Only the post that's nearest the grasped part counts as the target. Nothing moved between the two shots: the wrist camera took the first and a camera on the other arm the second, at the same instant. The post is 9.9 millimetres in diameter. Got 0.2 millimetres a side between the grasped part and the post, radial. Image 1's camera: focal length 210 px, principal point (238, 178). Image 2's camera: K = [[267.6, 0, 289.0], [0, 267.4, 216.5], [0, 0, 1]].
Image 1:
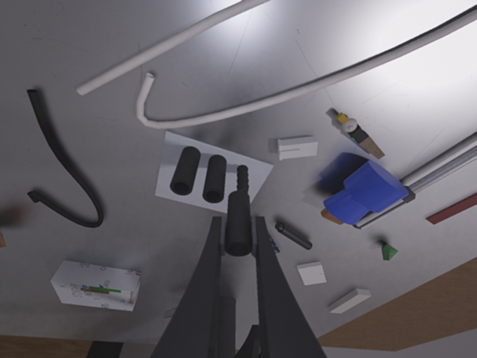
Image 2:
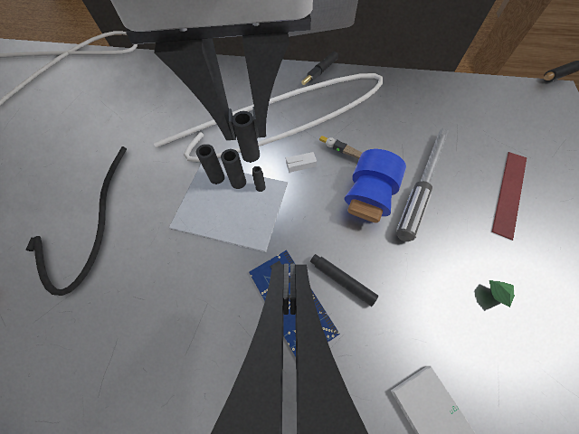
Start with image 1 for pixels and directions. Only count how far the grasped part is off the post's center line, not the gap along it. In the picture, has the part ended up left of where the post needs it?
Yes
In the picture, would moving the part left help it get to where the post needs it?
No
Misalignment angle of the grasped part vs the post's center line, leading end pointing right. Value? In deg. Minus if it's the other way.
0
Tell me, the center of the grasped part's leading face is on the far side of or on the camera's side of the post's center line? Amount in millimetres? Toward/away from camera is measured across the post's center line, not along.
Camera's side, 6.4 mm
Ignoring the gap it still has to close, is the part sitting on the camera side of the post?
Yes
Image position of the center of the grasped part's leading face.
(238, 197)
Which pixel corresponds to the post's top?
(242, 192)
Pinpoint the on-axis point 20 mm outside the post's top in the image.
(243, 213)
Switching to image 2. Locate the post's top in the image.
(256, 169)
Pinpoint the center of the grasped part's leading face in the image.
(251, 155)
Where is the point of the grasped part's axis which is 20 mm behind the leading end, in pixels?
(247, 138)
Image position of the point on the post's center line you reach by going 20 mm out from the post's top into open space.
(253, 154)
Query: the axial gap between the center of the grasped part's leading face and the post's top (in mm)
11.2 mm
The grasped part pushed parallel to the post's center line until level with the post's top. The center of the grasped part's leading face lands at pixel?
(252, 163)
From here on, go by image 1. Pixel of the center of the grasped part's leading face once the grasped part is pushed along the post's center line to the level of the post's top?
(238, 186)
